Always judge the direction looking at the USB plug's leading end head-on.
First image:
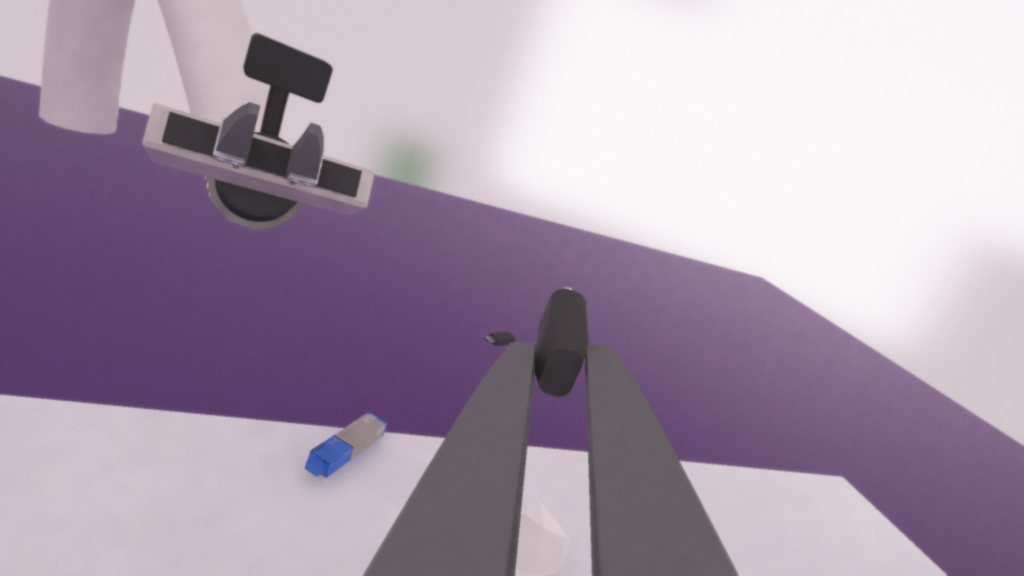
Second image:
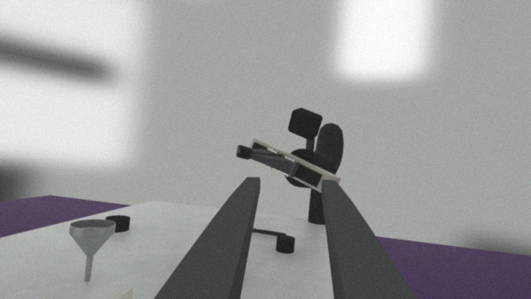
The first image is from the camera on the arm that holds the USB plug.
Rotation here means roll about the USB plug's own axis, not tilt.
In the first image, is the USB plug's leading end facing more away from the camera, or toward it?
Away

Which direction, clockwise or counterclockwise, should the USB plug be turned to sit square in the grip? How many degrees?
Clockwise, 19 degrees
